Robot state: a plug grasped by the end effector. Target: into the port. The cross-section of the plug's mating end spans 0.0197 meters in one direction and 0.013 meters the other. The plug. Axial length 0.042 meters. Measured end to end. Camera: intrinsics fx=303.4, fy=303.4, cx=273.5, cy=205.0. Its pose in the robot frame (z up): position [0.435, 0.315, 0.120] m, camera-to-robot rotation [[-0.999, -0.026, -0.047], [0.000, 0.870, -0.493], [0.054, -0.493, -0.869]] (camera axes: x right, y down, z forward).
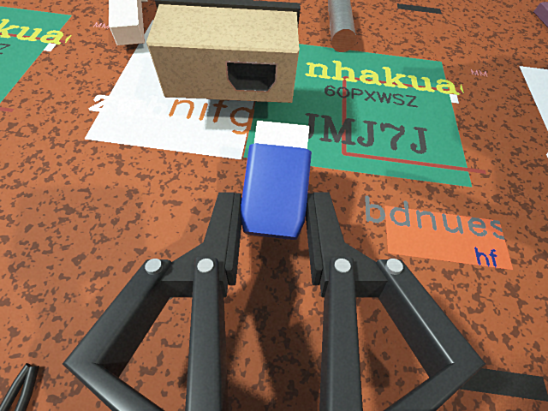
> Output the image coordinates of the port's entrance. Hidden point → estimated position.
(251, 77)
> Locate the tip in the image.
(283, 130)
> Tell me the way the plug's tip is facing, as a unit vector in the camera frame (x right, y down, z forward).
[0.11, -0.98, 0.18]
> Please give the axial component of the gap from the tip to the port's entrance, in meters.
0.0258 m
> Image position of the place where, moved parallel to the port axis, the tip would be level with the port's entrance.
(282, 86)
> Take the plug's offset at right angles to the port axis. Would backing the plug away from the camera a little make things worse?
Yes
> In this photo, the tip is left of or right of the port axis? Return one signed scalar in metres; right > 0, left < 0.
+0.0133
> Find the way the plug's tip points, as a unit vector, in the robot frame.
[-0.10, -0.94, 0.33]
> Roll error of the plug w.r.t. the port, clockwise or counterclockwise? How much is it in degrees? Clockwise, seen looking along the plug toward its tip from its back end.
Counterclockwise, 3°
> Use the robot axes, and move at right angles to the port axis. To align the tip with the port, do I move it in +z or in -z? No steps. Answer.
+z
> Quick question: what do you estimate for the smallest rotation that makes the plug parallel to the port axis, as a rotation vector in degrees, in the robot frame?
[19, 0, 6]
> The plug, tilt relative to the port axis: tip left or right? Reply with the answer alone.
Right
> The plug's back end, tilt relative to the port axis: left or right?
Left
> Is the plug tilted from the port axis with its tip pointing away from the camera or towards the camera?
Towards
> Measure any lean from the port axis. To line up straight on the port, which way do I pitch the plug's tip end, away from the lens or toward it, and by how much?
Away from the lens, 19°
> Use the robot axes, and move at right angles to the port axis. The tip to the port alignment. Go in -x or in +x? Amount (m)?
+x, 0.0134 m
